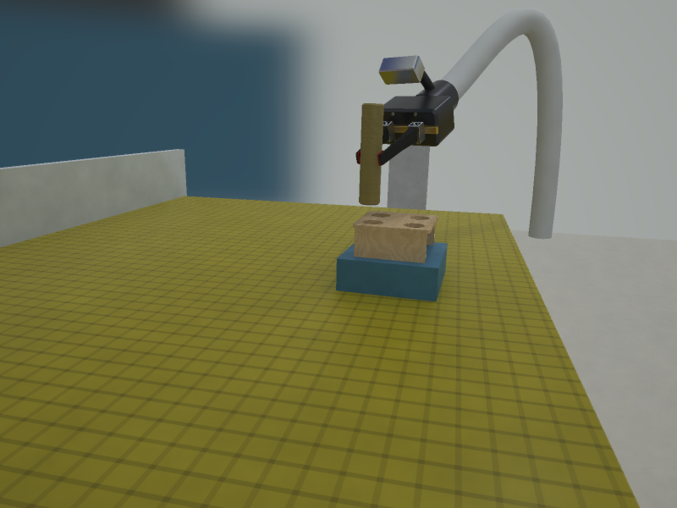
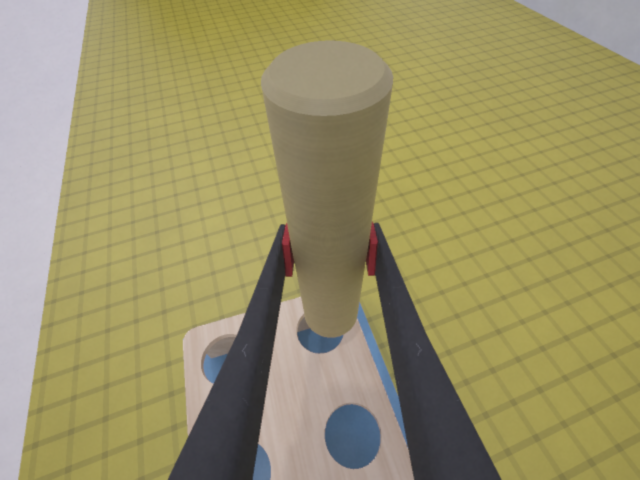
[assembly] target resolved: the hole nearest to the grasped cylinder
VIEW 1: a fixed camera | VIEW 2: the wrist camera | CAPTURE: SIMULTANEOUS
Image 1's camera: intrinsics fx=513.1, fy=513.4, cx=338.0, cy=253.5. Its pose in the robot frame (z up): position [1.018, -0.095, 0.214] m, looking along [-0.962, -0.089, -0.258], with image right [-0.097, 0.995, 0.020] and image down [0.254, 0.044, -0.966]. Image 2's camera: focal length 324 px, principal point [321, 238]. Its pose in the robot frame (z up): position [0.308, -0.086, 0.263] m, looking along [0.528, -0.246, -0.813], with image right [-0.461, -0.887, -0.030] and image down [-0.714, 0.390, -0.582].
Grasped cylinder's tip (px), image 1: [369, 203]
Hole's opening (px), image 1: [372, 222]
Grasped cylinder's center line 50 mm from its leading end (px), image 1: [370, 164]
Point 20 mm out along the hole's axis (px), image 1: [373, 206]
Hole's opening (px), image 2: [320, 329]
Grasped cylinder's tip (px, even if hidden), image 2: [330, 312]
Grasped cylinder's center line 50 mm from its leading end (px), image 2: [329, 260]
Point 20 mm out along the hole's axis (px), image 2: [318, 315]
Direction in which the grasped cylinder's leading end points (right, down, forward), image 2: [0.03, 0.58, 0.81]
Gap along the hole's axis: 23 mm
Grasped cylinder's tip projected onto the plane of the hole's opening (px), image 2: [331, 328]
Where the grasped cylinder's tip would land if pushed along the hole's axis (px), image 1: [368, 221]
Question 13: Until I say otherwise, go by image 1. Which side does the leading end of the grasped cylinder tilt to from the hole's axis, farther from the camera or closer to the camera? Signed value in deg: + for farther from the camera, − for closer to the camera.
0
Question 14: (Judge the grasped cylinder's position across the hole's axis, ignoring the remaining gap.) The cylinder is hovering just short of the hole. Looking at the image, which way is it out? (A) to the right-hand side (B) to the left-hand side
B
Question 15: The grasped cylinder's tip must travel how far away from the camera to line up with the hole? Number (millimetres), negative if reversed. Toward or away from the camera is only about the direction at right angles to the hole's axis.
-3
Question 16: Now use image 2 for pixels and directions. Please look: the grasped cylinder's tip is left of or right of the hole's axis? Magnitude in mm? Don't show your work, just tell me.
Right, 6 mm
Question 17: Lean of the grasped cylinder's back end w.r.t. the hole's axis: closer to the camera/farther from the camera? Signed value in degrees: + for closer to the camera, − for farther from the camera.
0
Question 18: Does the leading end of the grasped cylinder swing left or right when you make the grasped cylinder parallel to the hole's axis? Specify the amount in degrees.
0°
